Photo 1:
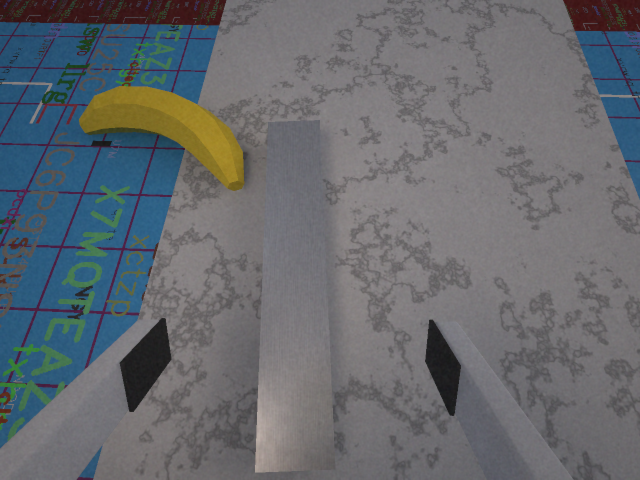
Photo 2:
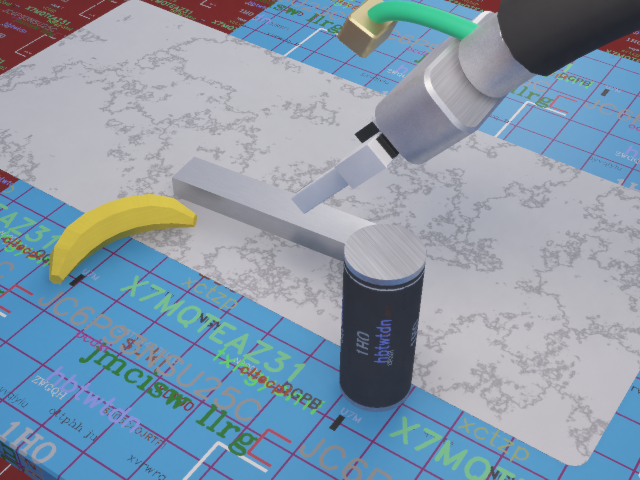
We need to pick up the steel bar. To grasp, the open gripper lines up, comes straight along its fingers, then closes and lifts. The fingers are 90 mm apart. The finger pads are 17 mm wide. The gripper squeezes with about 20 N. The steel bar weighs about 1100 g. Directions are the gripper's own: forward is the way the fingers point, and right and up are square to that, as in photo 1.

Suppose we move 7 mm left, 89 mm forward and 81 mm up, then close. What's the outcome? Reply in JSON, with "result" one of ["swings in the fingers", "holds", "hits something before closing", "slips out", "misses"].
{"result": "misses"}

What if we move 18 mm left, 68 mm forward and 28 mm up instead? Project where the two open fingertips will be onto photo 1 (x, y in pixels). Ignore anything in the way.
[187, 218] and [358, 218]

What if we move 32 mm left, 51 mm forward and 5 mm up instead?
[151, 271] and [332, 272]

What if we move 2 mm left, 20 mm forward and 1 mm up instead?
[186, 307] and [407, 309]
